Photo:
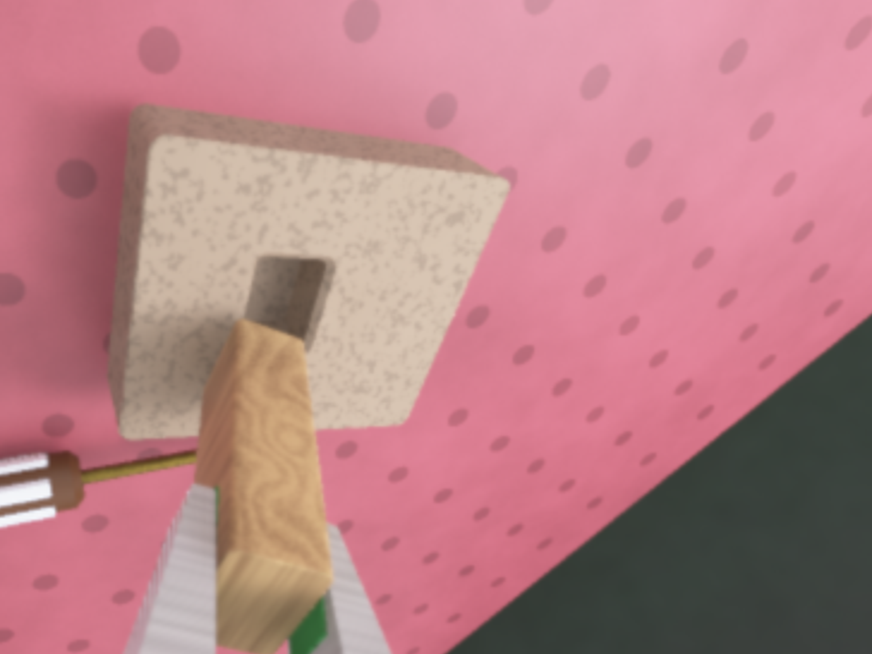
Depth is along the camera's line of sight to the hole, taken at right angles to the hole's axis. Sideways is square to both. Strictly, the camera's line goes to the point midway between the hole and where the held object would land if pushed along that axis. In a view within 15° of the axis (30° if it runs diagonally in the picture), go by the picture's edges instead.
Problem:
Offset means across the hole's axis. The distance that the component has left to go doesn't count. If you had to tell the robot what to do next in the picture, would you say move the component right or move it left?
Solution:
I'd say move it right.
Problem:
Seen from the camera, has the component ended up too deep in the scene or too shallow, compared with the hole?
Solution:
Too deep
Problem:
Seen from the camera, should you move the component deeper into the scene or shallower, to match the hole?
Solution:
Shallower
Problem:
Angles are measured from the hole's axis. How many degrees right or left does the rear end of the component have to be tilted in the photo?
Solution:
15° right.
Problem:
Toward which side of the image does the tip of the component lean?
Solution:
Right
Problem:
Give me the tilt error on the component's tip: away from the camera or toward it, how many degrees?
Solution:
Away from the camera, 10°
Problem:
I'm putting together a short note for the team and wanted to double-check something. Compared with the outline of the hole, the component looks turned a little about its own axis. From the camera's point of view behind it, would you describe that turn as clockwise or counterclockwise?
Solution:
Clockwise
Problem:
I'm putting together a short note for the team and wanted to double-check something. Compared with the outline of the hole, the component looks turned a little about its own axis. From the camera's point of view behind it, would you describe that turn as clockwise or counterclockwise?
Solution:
Clockwise
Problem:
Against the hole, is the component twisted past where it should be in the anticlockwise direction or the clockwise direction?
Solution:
clockwise
